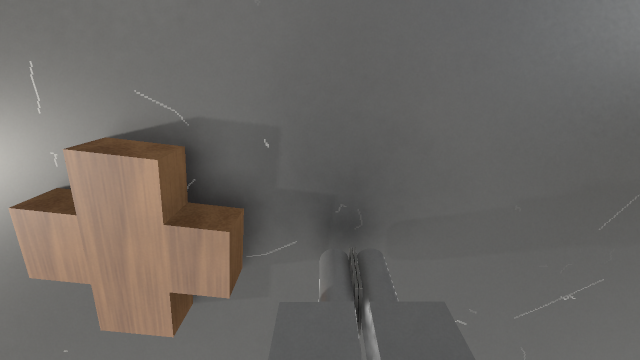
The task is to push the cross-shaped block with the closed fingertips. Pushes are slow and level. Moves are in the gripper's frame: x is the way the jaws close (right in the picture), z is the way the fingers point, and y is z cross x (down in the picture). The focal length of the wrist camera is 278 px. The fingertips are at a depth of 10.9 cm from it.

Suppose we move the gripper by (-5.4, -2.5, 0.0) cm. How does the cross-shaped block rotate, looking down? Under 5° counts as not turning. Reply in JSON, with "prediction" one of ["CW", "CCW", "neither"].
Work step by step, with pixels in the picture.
The push goes from (351, 268) to (204, 211).
In the picture, it goes mostly left.
The center of mass is at (141, 241). Projected to the push's height, it's at (135, 247).
The push's line passes above the center of mass.
Pushing left, above the center of mass, turns it counterclockwise.
Answer: {"prediction": "CCW"}

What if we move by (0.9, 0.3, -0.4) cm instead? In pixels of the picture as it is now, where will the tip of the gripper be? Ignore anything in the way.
(375, 280)

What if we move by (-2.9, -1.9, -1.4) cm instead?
(267, 248)
